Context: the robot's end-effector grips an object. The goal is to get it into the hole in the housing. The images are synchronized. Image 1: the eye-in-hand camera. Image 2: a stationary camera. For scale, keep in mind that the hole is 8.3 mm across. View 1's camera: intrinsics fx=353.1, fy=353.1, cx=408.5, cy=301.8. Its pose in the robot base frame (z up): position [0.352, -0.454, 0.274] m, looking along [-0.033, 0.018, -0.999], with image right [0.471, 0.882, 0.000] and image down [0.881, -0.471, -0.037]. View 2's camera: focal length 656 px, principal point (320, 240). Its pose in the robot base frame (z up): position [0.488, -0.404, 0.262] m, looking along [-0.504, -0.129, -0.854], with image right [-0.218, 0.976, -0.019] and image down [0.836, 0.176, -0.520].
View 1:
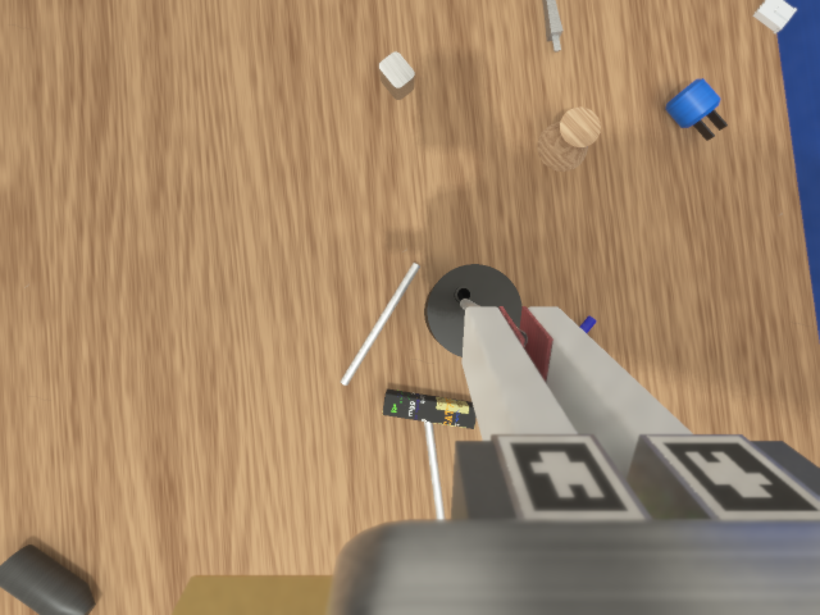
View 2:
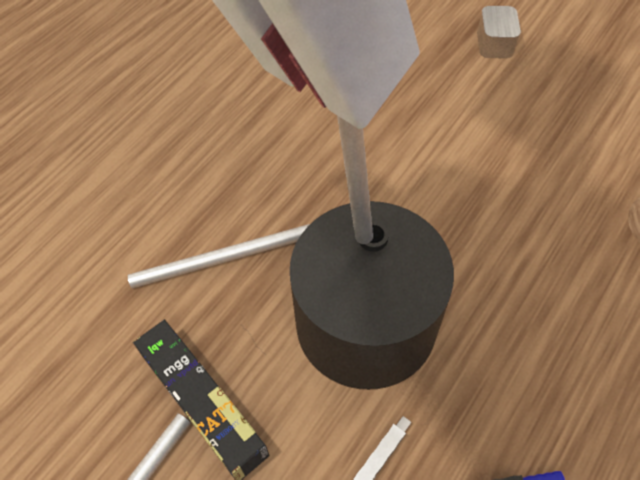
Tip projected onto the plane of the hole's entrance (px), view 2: (363, 244)
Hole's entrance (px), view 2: (373, 233)
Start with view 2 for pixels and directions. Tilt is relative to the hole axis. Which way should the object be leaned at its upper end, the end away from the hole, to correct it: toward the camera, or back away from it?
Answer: Back away from it
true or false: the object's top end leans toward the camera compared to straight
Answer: true
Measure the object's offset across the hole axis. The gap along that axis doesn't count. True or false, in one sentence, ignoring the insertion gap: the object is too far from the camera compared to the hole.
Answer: False, it is not too far from the camera.
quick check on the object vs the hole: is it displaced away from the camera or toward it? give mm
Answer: toward the camera, 4.9 mm
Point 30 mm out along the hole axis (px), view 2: (378, 187)
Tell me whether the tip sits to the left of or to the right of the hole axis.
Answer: Left
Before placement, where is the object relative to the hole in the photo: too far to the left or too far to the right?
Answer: It's too far to the left.
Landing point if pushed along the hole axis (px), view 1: (463, 304)
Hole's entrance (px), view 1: (463, 294)
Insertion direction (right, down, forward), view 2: [0.02, 0.52, 0.85]
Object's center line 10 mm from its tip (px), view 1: (467, 305)
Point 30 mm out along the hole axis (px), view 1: (472, 291)
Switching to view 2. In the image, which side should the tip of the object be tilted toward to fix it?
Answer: Left
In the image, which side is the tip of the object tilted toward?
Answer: Right
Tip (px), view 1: (465, 303)
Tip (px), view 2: (364, 236)
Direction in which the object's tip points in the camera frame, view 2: [0.11, 0.43, 0.90]
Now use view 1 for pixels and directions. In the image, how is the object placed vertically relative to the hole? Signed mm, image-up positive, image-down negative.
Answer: -6.0 mm
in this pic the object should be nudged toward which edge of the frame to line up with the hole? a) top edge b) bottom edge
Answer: a
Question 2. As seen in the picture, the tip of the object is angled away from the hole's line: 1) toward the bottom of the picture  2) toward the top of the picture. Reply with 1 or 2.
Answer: 2
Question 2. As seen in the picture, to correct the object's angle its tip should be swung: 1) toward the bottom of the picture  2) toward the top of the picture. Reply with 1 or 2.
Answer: 1
